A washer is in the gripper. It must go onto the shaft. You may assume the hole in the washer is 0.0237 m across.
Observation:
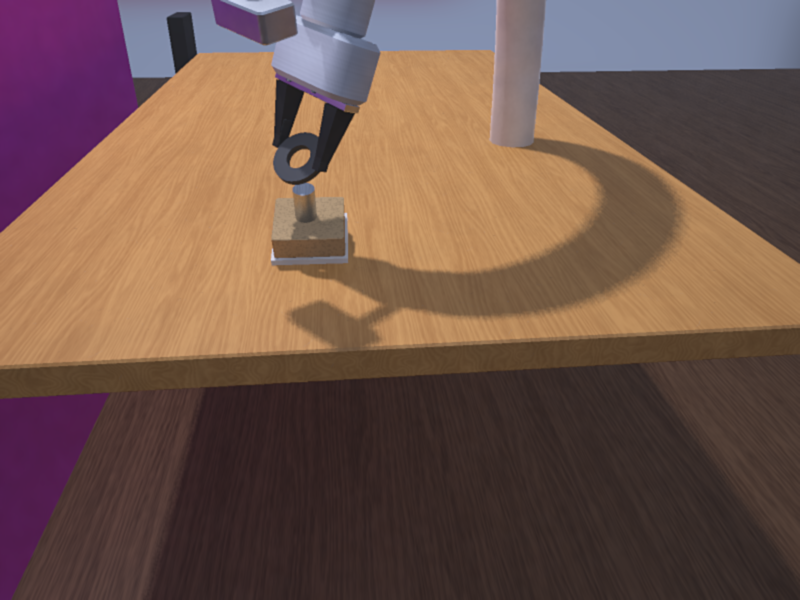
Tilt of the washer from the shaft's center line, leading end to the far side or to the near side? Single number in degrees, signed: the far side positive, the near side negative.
+22
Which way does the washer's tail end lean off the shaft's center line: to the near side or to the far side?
Near side
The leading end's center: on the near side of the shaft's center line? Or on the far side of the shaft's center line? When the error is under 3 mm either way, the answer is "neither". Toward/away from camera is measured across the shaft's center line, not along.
Far side
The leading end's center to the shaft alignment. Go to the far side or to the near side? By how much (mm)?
Near side, 6.4 mm
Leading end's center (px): (301, 160)
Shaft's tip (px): (303, 188)
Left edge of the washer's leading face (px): (276, 168)
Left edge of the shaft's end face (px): (292, 189)
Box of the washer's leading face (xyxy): [276, 136, 327, 185]
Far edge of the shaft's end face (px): (302, 182)
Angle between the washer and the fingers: 58°
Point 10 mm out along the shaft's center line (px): (302, 179)
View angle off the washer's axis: 42°
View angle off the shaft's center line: 56°
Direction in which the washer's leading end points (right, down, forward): [0.31, 0.34, 0.89]
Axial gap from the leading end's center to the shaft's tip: 26.3 mm
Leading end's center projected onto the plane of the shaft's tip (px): (304, 184)
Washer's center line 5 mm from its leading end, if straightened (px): (301, 155)
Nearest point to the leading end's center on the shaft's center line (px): (301, 164)
